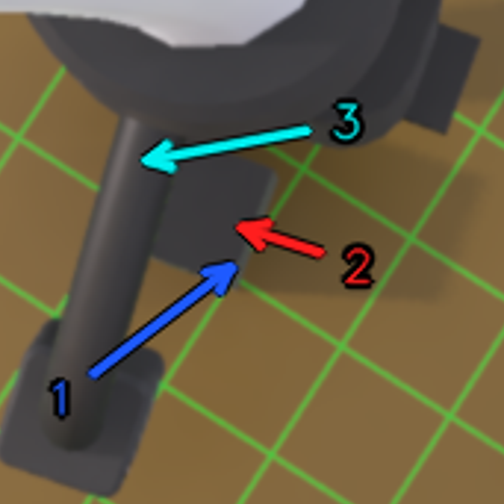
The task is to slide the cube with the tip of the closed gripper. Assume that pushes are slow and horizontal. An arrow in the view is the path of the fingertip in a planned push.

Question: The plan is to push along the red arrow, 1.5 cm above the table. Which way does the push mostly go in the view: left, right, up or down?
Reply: left

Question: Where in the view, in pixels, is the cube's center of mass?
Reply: (197, 210)

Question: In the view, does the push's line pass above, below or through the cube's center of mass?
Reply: Through it

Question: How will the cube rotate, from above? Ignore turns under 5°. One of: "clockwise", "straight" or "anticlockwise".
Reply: straight
